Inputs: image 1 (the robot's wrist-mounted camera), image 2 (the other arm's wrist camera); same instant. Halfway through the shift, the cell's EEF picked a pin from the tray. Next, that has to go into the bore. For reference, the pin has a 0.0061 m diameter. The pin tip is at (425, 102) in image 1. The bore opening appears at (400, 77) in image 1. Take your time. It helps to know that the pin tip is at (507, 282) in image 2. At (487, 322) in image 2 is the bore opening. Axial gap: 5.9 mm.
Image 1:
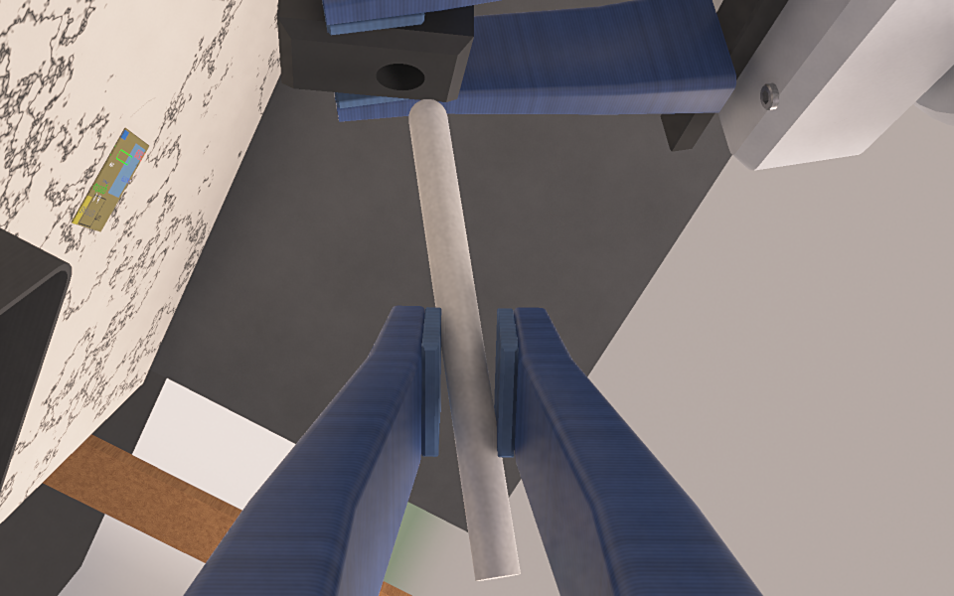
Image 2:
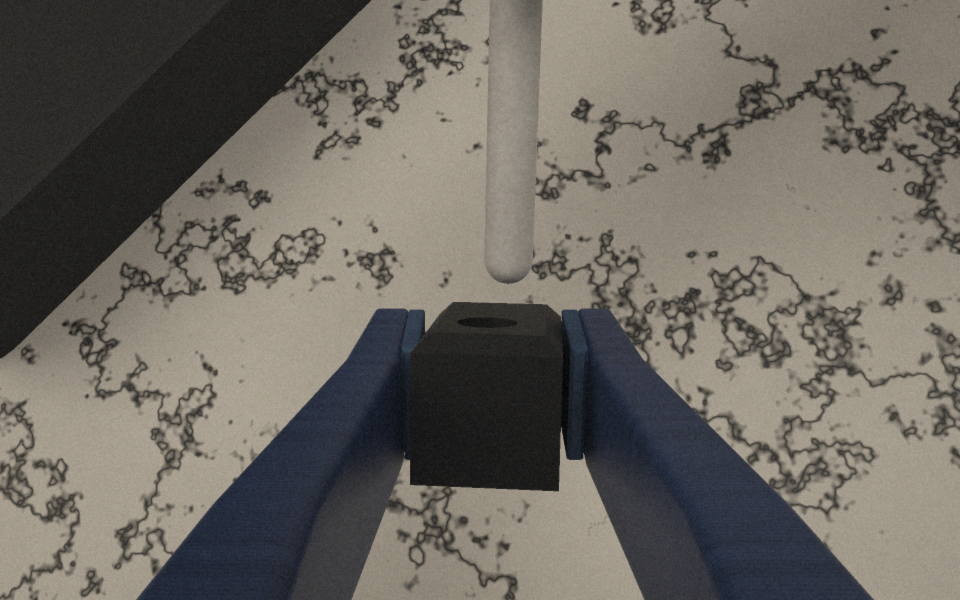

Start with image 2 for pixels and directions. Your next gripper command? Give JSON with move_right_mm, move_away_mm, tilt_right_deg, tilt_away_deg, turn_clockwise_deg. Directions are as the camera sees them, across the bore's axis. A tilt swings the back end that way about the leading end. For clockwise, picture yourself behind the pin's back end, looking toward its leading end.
{"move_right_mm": -2.5, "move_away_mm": 4.1, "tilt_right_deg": 0, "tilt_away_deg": 9, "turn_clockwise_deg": 0}
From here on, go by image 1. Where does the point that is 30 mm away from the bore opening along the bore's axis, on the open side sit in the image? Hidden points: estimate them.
(393, 248)
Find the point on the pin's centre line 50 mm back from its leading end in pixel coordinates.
(472, 409)
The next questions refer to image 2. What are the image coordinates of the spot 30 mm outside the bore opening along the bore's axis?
(491, 89)
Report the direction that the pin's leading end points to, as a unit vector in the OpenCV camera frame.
[-0.02, 0.95, 0.30]
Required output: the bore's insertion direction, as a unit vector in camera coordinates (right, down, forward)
[-0.02, 0.99, 0.15]
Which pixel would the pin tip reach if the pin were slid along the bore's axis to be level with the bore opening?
(506, 328)
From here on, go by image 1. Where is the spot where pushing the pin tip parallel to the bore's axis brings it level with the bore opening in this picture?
(426, 70)
